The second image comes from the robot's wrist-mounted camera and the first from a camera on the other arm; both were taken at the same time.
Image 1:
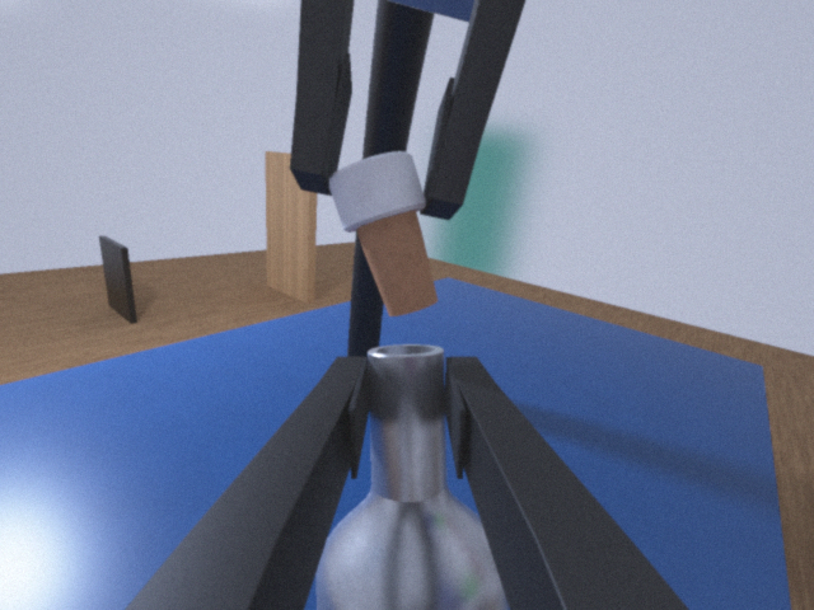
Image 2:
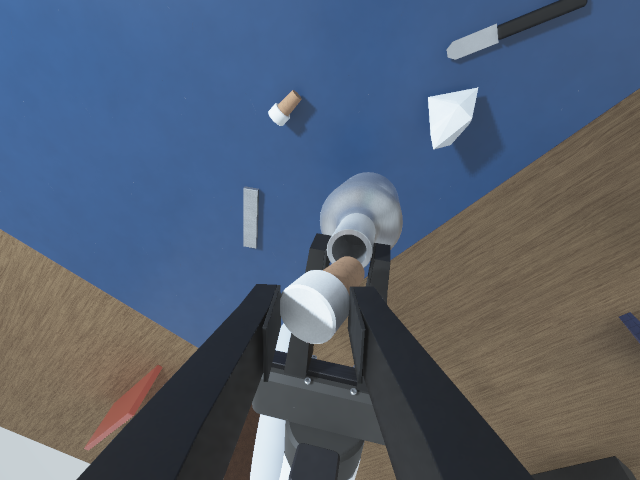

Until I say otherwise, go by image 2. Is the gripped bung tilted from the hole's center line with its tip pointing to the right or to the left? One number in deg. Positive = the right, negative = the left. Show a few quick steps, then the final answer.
Tip at (349, 271)
30 mm back along its center line: (322, 298)
If it were straight, that would be at (341, 297)
The difference has a component of 17.8 px to the left
At about 2.35 px/mm, that's 17.8 / 2.35 = 7.6 mm
Its back end leans asin(7.6 / 30) = 15° that way, so its tip points to the right
So: 15
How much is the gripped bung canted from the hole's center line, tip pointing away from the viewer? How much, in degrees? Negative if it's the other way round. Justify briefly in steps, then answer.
Tip at (349, 271)
30 mm back along its center line: (322, 298)
If it were straight, that would be at (341, 297)
The difference has a component of 9.4 px away from the viewer
At about 2.09 px/mm, that's 9.4 / 2.09 = 4.5 mm
Its back end leans asin(4.5 / 30) = 9° that way, so its tip points toward the viewer
So: -9
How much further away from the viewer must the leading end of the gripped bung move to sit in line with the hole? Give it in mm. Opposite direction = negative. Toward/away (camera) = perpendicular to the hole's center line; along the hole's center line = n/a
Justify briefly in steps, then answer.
Image 2: tip at (349, 271), hole at (349, 251)
Image 1: tip at (413, 307), hole at (405, 349)
Let g be the gap along the axis, d the offset away from image 2's camera, and s the offset to the right in image 2
s ≈ 3.7 mm
In image 2 it looks 9.4 mm out along the axis: 0.33 g + 0.94 d - 0.03 s = 9.4
In image 1 it looks 13.1 mm out along the axis: 0.99 g - 0.15 d - 0.03 s = 13.1
Solving: g = 14.1 mm, d = 5.2 mm
So: -5.2
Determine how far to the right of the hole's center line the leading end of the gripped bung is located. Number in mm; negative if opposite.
3.7
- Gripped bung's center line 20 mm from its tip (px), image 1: (394, 246)
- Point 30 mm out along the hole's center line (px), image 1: (403, 259)
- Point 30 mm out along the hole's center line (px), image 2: (341, 271)
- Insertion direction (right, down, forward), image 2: [0.21, -0.27, 0.94]
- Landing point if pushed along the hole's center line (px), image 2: (352, 261)
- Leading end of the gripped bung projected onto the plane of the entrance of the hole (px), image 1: (414, 352)
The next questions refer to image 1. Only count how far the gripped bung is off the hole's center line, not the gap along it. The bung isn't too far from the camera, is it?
No, it isn't.
